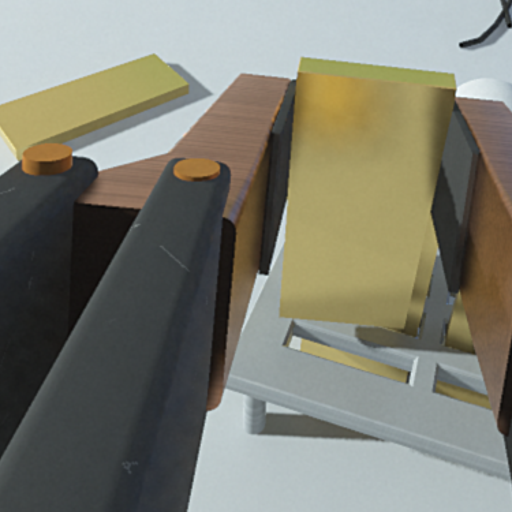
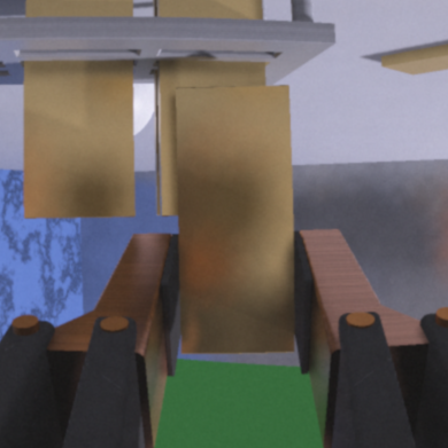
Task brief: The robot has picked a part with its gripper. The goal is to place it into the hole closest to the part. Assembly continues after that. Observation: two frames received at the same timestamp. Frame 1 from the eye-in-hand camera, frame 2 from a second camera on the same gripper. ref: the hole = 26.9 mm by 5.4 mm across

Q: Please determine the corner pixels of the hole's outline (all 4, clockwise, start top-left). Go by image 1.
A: (294,321), (414,358), (410,382), (285,344)
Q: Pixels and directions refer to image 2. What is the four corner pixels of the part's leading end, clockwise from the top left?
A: (175,87), (289,84), (287,88), (177,91)
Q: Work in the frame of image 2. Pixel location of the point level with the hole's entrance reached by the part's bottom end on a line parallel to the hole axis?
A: (231,56)
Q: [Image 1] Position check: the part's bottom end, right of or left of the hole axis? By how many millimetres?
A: 2.9 mm left
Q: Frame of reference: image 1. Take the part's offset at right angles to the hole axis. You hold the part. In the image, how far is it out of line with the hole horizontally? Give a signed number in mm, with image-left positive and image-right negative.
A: +2.9 mm
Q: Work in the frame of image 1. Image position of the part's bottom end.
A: (342,313)
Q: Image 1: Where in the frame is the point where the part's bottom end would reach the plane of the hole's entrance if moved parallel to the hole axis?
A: (338,336)
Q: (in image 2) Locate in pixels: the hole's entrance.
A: (219,53)
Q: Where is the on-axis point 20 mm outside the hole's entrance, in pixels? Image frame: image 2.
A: (222,140)
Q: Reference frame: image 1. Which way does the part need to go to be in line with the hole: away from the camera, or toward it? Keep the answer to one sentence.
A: It needs to go toward the camera.
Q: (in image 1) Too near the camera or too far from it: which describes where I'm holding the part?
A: Too far from it.
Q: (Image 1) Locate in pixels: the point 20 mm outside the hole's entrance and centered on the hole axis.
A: (360,288)
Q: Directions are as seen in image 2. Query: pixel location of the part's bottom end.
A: (232,87)
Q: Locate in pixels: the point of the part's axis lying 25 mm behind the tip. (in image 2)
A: (235,195)
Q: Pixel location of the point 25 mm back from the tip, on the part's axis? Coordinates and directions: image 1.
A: (354,229)
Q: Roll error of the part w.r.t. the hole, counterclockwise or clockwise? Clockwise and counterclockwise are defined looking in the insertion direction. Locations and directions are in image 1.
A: counterclockwise
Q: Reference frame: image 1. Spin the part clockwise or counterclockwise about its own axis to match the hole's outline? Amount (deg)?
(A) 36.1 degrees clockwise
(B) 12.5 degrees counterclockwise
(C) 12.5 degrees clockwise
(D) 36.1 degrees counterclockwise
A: C
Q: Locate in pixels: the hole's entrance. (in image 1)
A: (350,351)
